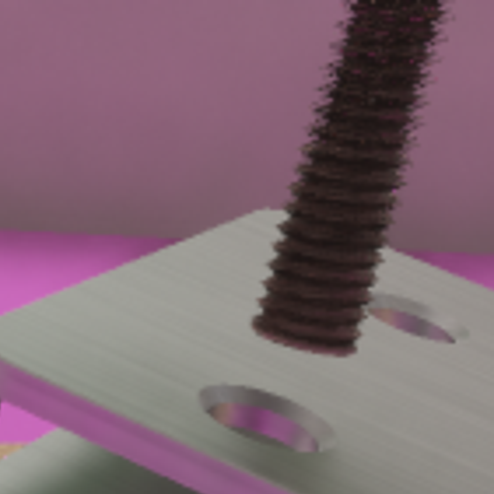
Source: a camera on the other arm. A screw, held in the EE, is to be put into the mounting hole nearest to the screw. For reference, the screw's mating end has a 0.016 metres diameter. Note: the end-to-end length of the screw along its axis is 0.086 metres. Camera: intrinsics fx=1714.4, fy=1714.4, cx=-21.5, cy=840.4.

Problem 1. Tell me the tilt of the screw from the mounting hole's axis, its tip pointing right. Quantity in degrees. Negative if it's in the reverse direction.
5
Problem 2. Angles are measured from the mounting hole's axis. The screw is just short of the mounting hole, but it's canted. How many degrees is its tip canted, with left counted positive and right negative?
-5°
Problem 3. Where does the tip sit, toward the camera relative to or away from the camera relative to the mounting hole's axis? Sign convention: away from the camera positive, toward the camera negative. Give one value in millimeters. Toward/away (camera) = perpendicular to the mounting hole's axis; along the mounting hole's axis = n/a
0.7
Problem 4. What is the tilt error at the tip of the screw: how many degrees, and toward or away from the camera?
7° toward the camera
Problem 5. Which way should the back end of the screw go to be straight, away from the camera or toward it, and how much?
Toward the camera, 7 degrees.
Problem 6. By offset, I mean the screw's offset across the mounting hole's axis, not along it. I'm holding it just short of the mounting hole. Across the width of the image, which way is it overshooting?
To the right.
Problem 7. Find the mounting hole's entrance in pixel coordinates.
(267, 417)
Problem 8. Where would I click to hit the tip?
(302, 341)
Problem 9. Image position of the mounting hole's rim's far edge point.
(274, 398)
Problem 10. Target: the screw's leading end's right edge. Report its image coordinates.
(352, 354)
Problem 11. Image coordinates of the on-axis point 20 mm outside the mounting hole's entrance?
(316, 284)
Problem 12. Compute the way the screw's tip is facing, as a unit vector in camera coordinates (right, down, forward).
[-0.20, 0.87, 0.46]
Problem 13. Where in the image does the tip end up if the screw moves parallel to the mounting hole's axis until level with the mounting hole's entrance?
(274, 417)
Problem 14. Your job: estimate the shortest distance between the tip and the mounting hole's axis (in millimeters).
1.2 mm
